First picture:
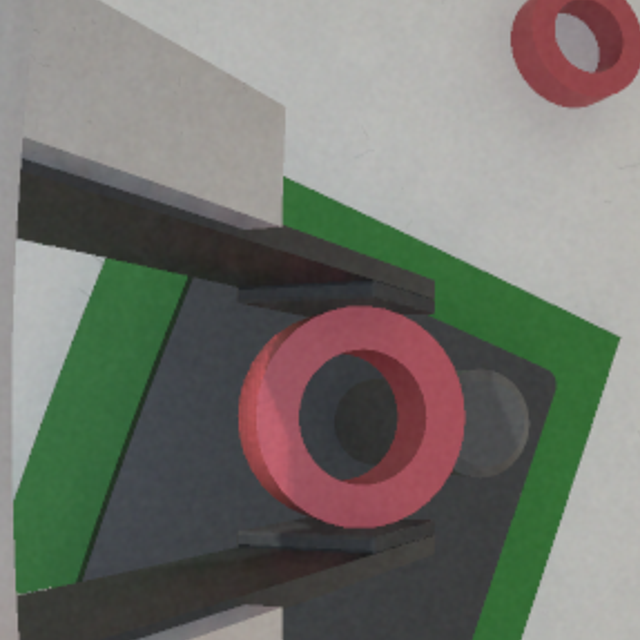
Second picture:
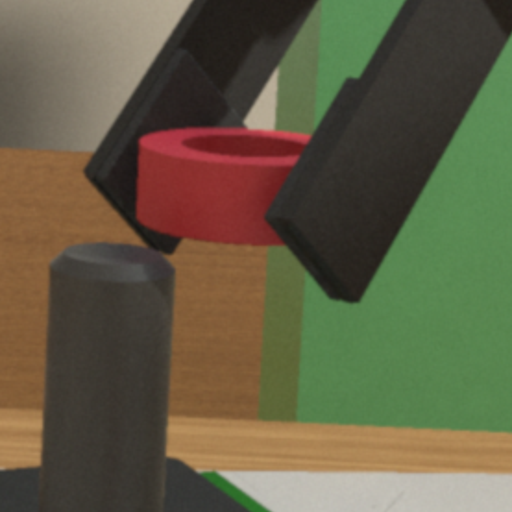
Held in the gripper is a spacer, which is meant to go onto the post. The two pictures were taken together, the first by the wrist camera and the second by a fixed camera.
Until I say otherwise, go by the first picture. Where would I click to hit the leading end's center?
(338,416)

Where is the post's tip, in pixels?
(486,423)

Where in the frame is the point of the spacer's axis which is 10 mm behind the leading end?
(359,417)

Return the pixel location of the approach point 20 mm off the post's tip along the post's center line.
(541,424)

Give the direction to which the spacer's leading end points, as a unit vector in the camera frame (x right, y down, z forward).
[-0.48, 0.00, 0.88]

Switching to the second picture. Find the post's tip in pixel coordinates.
(113,253)

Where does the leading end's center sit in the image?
(242,222)

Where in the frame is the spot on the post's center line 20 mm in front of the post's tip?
(119,118)

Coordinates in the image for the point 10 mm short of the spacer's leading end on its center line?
(245,159)

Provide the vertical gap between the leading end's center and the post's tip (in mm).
1.9

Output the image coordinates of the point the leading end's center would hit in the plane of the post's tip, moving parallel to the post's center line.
(241,234)

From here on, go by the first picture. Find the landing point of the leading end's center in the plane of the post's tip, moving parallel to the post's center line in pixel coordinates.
(335,416)

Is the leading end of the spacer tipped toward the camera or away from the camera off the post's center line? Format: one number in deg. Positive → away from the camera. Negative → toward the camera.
-1

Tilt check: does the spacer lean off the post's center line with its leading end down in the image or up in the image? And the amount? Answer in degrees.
0°

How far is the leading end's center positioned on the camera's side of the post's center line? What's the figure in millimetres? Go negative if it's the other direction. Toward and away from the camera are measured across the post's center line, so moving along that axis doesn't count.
26.7

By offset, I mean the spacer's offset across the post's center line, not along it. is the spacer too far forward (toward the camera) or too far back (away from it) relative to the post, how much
too far forward, 26.7 mm
